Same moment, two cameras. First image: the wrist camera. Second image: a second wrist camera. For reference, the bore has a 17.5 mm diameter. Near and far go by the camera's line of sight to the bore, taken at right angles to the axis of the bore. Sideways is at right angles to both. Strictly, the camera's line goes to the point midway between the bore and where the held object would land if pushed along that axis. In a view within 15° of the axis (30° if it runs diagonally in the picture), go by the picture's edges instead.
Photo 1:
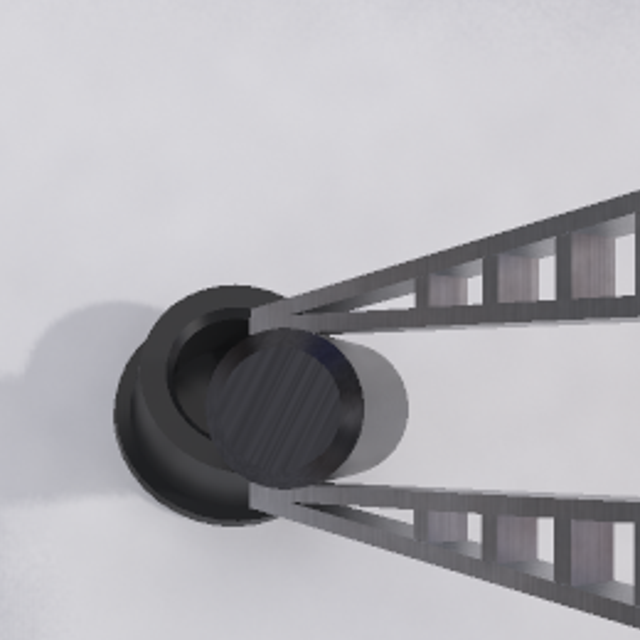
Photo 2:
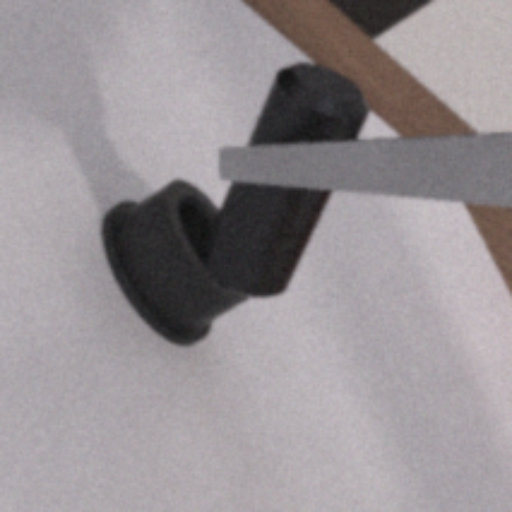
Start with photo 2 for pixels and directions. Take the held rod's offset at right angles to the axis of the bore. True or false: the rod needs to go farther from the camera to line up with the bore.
True
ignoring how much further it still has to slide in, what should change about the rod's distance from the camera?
make it farther
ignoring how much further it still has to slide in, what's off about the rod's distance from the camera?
it's too close
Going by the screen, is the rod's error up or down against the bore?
The error is down on the screen.
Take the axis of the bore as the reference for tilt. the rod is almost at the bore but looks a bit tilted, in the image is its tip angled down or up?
its tip is angled down.
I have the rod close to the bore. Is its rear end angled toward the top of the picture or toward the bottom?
Top
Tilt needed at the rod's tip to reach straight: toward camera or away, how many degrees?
Toward, 16°
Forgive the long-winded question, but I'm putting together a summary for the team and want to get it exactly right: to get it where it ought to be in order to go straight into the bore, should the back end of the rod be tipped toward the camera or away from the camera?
Away
